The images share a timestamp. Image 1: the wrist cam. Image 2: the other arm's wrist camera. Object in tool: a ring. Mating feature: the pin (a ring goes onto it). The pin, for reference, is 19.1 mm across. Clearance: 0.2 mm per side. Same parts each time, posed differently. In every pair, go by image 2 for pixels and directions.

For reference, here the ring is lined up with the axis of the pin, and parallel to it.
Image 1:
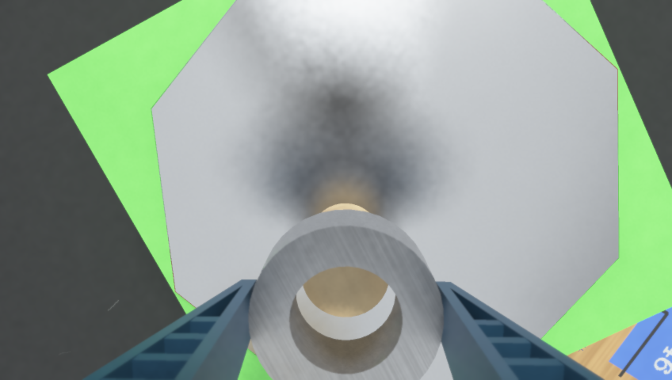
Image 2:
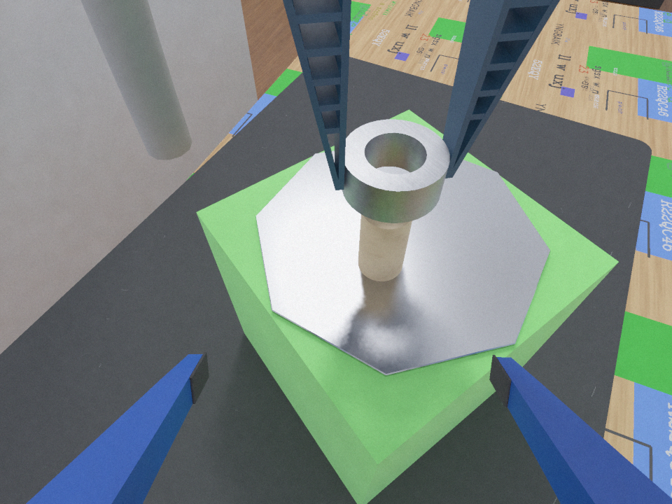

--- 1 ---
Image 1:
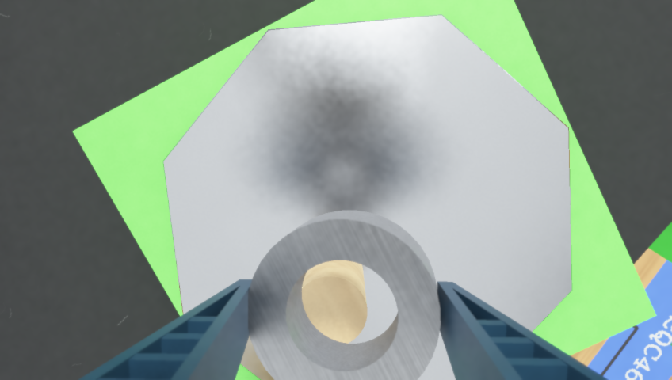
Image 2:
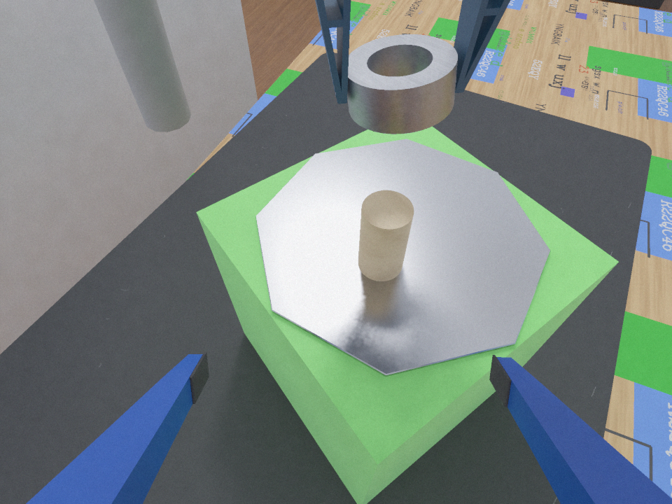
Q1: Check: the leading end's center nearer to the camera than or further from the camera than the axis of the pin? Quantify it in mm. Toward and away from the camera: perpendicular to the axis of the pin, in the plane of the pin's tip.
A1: further, 16.7 mm

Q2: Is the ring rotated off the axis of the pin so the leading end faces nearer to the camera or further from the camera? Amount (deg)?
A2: nearer, 2°
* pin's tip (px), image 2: (387, 208)
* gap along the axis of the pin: 32.4 mm

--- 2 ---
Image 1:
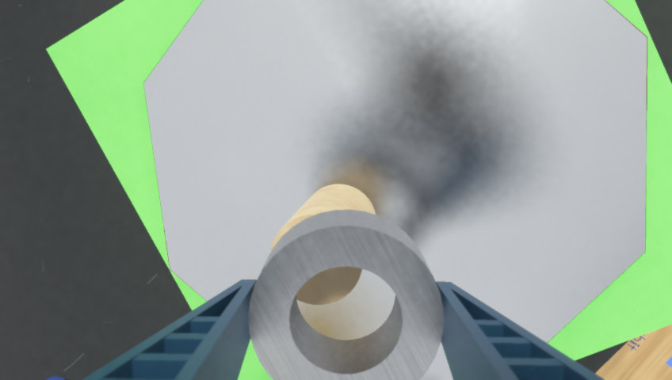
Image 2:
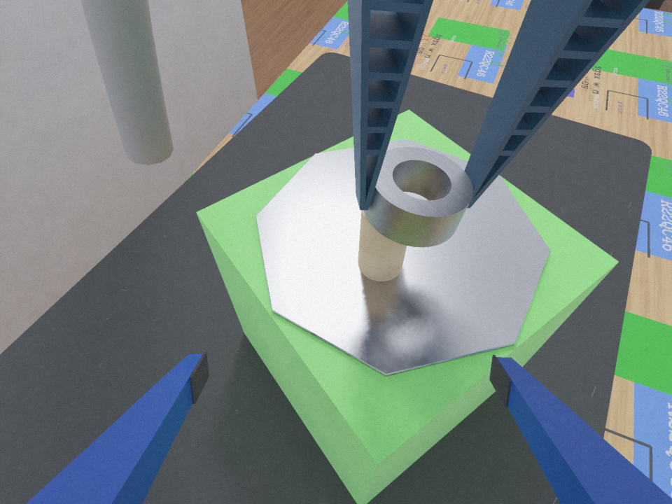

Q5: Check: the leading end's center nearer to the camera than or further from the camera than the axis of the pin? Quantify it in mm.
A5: nearer, 2.6 mm

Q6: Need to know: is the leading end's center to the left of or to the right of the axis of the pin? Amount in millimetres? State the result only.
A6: right, 8.1 mm

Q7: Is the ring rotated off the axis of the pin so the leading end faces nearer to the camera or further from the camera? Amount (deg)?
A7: nearer, 5°
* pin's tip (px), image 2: (387, 208)
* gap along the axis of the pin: 3.5 mm

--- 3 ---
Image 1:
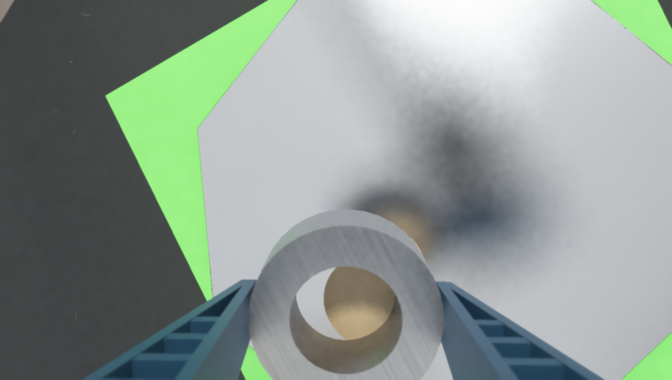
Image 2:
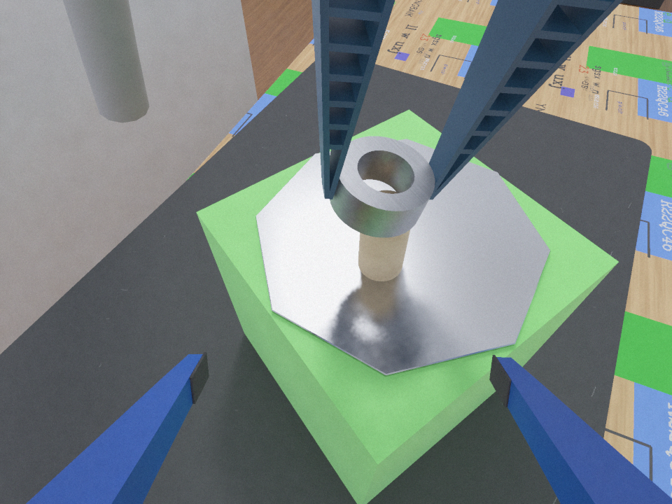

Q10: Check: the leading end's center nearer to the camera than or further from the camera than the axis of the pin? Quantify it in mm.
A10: further, 0.8 mm

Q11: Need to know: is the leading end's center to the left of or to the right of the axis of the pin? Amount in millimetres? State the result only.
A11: left, 4.9 mm

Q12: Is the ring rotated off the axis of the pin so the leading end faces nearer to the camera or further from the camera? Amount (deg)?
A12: further, 1°
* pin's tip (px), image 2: (387, 208)
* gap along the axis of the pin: 3.2 mm

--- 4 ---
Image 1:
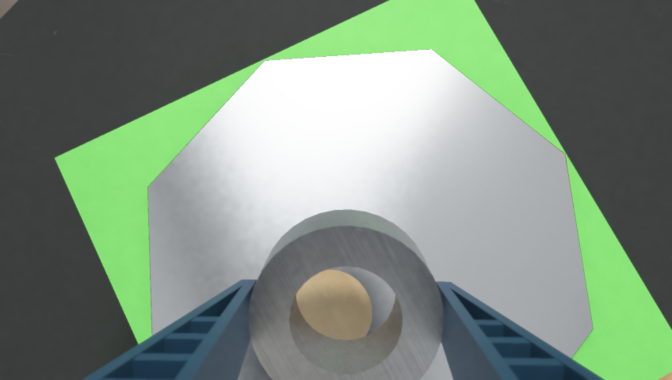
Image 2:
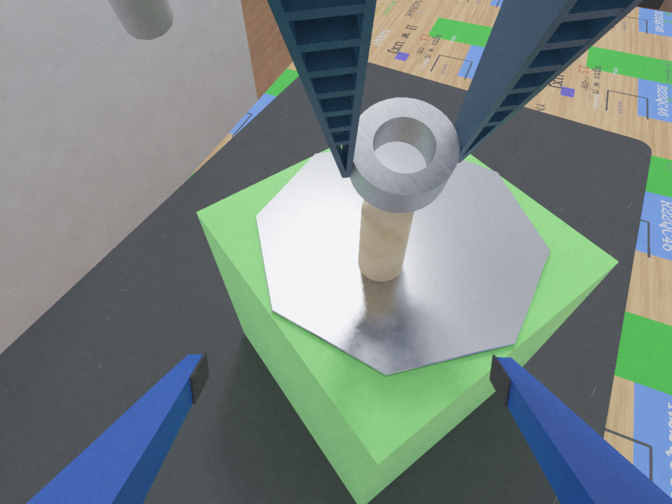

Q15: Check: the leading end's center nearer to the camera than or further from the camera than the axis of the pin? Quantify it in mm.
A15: further, 4.8 mm

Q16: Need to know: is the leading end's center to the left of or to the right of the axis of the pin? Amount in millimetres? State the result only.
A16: right, 1.4 mm

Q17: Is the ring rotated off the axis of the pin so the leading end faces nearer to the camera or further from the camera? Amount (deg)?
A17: further, 20°
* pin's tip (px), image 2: (387, 208)
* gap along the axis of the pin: 16.0 mm
